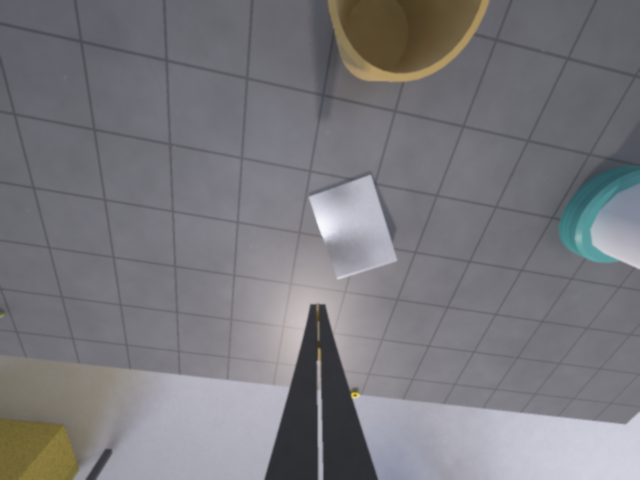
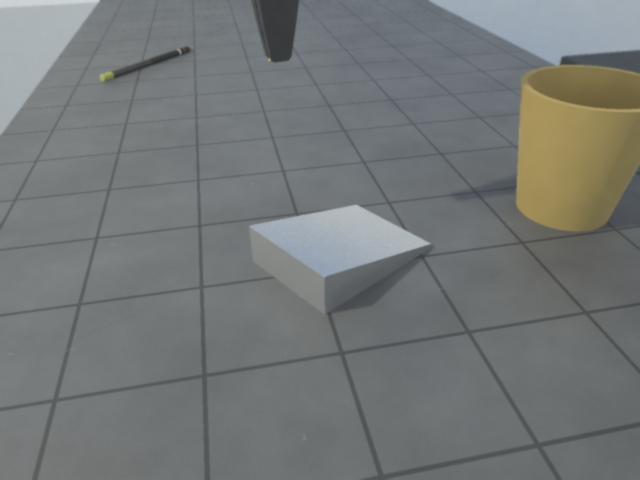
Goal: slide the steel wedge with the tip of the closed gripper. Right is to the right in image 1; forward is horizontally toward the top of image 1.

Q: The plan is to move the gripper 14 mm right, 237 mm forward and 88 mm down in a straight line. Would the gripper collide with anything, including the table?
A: Yes
